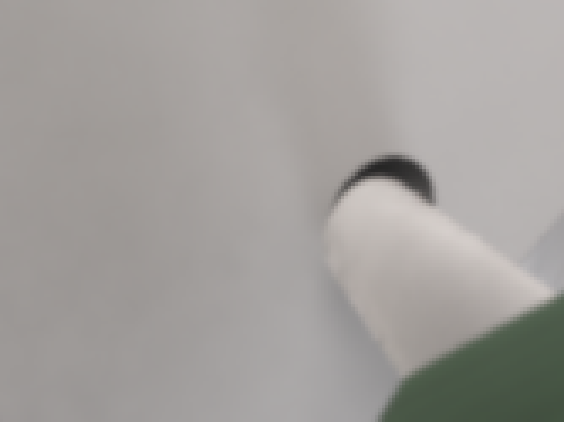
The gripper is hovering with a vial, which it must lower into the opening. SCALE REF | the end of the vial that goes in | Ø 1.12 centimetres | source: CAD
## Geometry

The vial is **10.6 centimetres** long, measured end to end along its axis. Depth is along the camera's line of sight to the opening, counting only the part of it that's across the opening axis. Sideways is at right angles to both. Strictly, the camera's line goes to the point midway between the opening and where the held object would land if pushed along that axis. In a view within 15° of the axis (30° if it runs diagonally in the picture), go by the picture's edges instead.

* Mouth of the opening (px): (382, 214)
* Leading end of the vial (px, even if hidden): (371, 232)
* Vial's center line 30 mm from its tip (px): (439, 301)
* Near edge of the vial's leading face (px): (349, 192)
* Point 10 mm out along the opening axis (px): (407, 260)
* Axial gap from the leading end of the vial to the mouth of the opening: 1.7 mm
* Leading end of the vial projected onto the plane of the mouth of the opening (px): (368, 224)

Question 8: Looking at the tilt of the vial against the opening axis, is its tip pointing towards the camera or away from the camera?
Away

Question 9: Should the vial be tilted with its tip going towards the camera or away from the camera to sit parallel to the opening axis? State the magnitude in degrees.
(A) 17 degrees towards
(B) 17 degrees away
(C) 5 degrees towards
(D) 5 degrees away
A
